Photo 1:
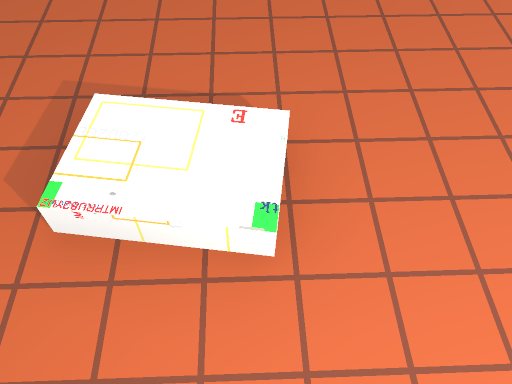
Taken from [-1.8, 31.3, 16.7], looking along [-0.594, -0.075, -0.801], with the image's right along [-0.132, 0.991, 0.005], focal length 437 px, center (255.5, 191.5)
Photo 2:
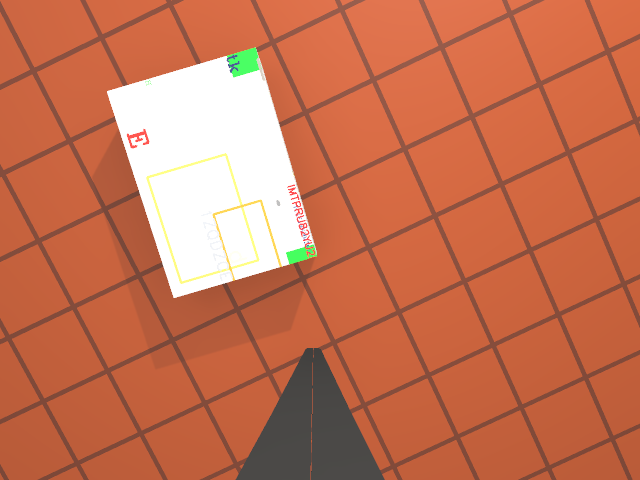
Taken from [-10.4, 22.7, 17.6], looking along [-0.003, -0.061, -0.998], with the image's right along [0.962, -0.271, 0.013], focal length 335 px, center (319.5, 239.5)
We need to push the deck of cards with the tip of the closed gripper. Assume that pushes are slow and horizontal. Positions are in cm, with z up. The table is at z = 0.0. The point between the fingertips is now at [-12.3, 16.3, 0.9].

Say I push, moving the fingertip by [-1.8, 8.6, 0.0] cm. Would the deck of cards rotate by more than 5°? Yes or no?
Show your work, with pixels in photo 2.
The push goes from [313, 350] to [230, 196].
In photo 2, it goes mostly up.
The center of mass is at [219, 178].
The push's line passes through the center of mass.
Pushing up, through the center of mass, slides it with almost no turn.
Answer: No
